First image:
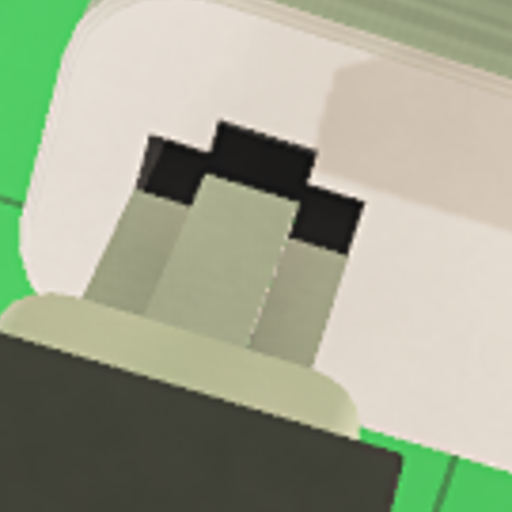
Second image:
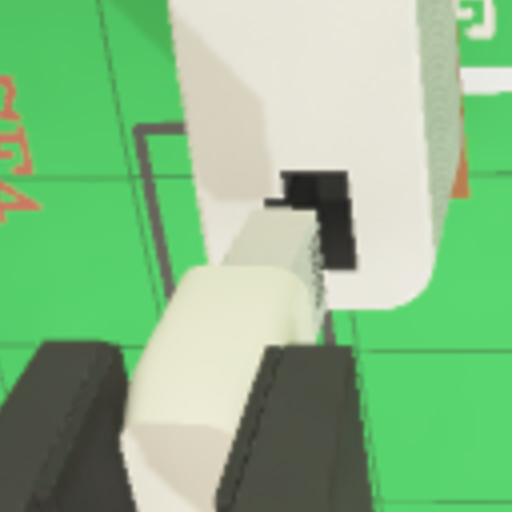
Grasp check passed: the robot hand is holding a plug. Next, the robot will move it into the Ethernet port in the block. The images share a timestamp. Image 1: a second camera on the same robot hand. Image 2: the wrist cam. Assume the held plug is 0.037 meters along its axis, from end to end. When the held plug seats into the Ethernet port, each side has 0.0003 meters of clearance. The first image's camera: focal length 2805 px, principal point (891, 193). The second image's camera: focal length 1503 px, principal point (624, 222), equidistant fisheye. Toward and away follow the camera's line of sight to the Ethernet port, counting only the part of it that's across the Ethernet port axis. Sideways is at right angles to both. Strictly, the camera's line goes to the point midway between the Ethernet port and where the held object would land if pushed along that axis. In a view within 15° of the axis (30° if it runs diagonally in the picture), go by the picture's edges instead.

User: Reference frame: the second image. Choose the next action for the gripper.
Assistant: Move the plug 2 mm right. Then guide it straight in.
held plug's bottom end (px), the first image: (227, 271)
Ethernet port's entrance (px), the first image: (242, 220)
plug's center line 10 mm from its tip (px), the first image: (187, 372)
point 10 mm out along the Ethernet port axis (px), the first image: (204, 316)
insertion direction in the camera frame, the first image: [0.00, -0.50, 0.87]
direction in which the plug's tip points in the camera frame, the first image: [-0.01, -0.48, 0.88]
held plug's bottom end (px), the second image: (290, 257)
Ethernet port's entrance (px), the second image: (319, 222)
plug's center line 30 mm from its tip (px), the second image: (212, 443)
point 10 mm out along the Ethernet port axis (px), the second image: (301, 273)
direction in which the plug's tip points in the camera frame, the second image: [0.04, -0.51, 0.86]
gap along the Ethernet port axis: 8 mm
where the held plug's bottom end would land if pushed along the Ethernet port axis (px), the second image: (305, 219)
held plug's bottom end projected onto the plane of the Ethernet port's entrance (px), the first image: (255, 199)
